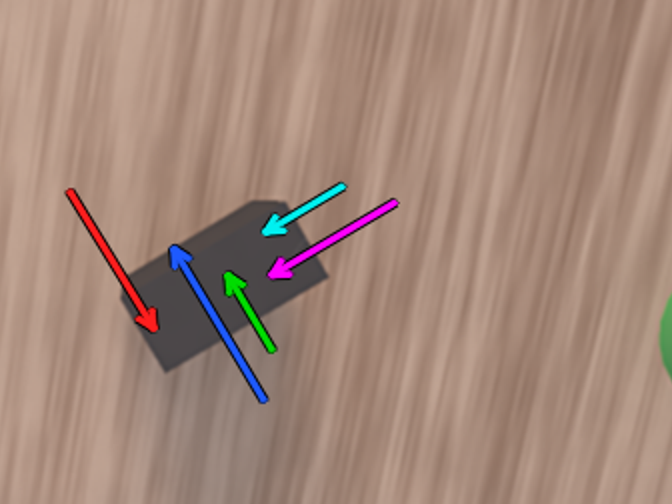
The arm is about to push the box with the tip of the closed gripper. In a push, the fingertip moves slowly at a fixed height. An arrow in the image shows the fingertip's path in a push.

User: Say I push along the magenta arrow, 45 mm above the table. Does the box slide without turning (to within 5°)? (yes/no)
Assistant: no
